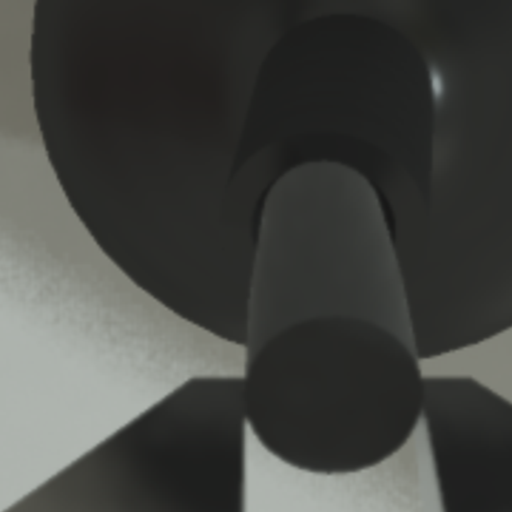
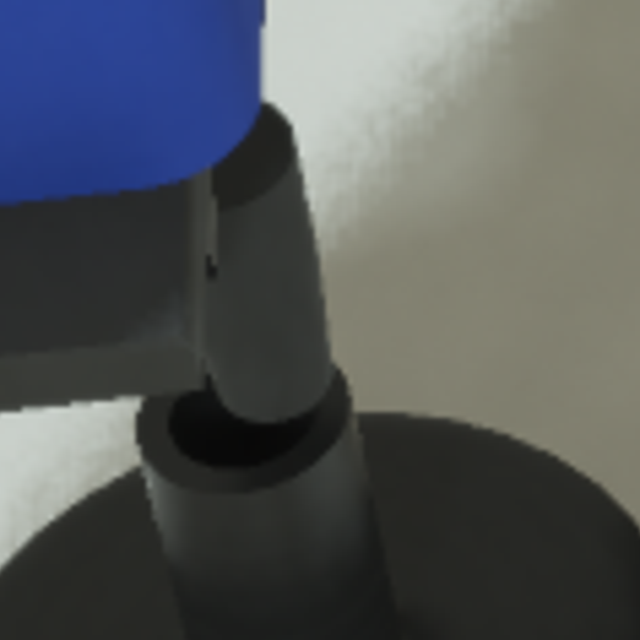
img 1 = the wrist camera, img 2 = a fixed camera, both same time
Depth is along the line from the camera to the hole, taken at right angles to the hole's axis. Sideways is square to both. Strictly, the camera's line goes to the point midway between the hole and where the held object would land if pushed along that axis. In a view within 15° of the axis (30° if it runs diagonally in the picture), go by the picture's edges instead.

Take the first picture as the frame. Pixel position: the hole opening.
(323, 229)
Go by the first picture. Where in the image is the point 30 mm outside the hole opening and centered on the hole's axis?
(295, 404)
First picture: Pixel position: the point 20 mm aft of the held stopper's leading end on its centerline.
(329, 327)
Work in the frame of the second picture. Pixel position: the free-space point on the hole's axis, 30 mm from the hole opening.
(186, 169)
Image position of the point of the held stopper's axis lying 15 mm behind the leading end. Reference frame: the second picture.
(247, 267)
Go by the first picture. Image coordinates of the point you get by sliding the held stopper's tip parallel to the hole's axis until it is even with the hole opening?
(325, 194)
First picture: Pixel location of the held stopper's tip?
(321, 215)
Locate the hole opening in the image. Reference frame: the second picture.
(243, 414)
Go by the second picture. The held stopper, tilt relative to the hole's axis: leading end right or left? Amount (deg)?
0.9° right
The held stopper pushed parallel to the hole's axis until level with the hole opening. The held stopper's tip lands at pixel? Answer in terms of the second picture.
(282, 410)
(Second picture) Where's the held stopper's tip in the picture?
(275, 376)
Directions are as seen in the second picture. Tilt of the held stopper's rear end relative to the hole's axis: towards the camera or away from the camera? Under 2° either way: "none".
towards
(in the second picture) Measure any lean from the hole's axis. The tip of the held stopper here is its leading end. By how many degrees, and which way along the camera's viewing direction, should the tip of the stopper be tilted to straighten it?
5.2° toward the camera
